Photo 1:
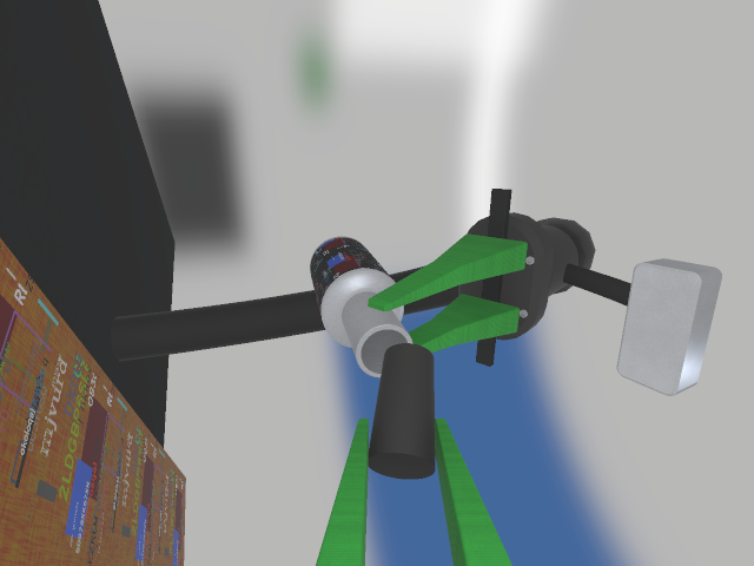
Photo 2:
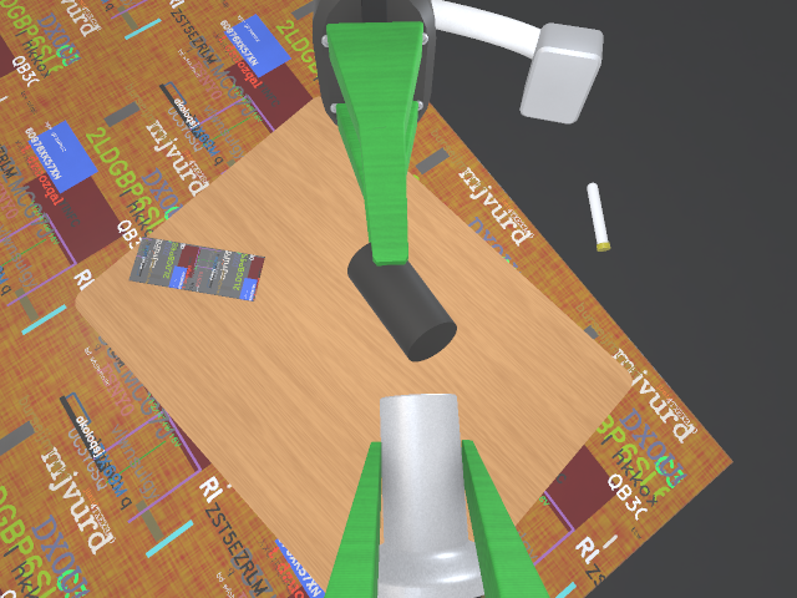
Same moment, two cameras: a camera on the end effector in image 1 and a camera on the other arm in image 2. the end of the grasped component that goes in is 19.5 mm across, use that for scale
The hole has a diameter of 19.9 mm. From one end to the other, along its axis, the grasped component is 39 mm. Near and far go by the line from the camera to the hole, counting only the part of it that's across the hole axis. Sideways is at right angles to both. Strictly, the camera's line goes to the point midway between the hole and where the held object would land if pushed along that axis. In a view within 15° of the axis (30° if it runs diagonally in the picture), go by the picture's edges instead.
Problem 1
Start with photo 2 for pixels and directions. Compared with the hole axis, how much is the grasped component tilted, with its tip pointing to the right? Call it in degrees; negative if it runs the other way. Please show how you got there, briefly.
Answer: Tip at [432, 342]
30 mm back along its center line: [385, 278]
If it were straight, that would be at [426, 253]
The difference has a component of 43.4 px to the left
At about 2.95 px/mm, that's 43.4 / 2.95 = 14.7 mm
Its rear end leans asin(14.7 / 30) = 29° that way, so its tip points to the right
Answer: 29

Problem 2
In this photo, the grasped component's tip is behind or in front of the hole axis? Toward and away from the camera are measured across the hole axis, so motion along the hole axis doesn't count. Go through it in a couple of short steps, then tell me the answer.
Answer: Photo 2: tip at [432, 342], hole at [418, 396]
Photo 1: tip at [408, 357], hole at [385, 352]
Let g be the gap along the axis, d the offset away from photo 2's camera, and s the offset to the right in photo 2
s ≈ 5.6 mm
In photo 2 it looks 16.3 mm out along the axis: 1.0 g - 0.07 d = 16.3
In photo 1 it looks 6.7 mm across the axis (right is positive): -0.87 d + 0.49 s = 6.7
Solving: g = 16.0 mm, d = -4.5 mm
Answer: In front

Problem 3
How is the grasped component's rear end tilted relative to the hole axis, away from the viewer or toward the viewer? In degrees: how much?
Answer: 18° away
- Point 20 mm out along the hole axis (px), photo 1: [398, 377]
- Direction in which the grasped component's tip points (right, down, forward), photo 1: [0.12, -0.72, 0.69]
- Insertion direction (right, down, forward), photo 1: [-0.22, -0.30, 0.93]
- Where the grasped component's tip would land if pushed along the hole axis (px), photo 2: [436, 395]
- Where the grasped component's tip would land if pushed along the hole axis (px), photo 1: [397, 339]

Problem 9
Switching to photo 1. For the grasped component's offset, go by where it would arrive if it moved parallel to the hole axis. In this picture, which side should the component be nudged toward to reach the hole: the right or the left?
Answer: It should be nudged toward the left.

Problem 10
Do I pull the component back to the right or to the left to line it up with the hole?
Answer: left
